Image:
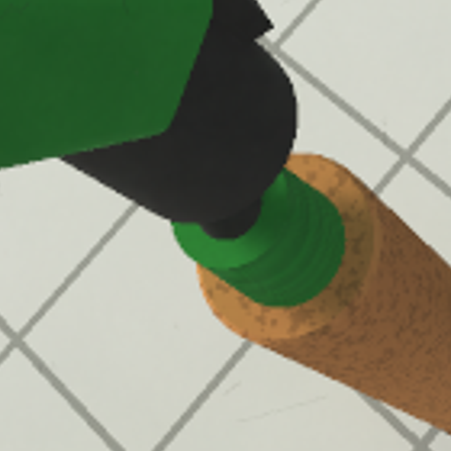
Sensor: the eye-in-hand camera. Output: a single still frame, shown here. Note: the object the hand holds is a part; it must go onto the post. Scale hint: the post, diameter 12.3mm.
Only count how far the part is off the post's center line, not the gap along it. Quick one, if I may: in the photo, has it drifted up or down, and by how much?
Up, 2.7 mm
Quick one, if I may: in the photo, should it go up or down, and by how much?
Down, 2.7 mm
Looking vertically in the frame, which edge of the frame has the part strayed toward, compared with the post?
The top edge
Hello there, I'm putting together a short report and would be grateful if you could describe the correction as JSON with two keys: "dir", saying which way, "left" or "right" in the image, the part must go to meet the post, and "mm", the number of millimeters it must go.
{"dir": "left", "mm": 3.1}
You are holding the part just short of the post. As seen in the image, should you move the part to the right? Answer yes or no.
No
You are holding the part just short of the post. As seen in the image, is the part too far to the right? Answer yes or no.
Yes
